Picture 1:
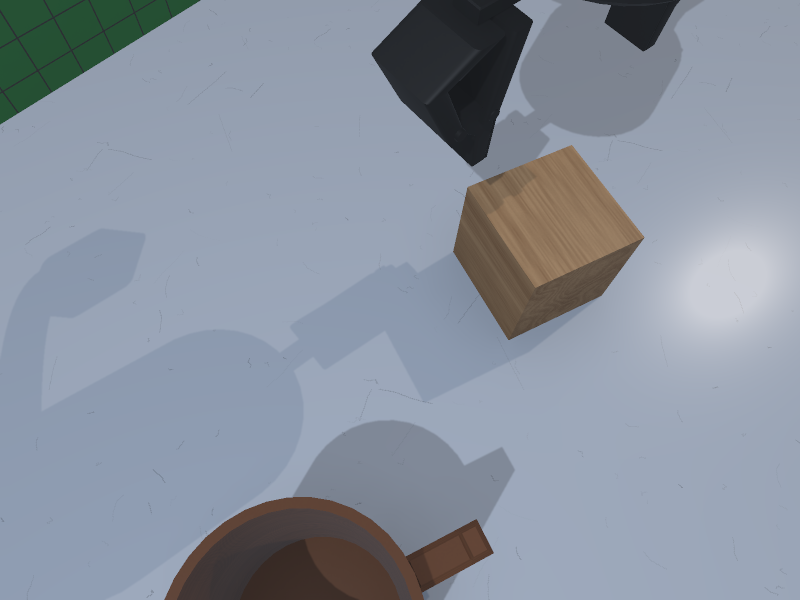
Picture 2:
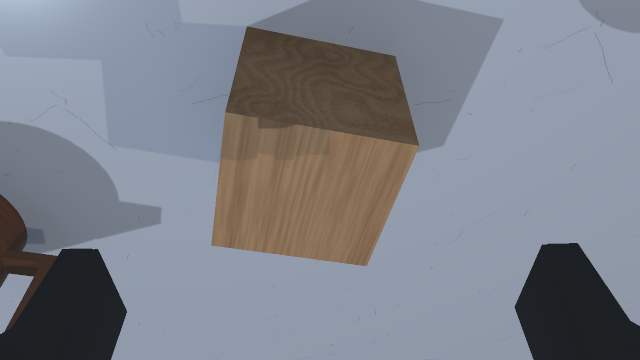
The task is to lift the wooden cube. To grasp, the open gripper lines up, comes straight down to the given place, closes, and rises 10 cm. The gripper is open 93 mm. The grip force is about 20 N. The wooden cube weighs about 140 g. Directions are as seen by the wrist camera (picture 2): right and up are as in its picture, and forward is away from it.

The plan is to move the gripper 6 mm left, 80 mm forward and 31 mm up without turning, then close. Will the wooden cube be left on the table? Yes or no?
No

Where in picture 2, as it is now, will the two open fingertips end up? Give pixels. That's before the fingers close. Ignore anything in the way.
(184, 159) and (423, 156)

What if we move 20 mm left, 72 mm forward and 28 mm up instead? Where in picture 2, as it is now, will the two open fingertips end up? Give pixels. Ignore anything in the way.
(142, 167) and (391, 165)

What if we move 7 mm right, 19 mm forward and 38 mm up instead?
(170, 122) and (523, 118)

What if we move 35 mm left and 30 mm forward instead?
(37, 259) and (361, 256)
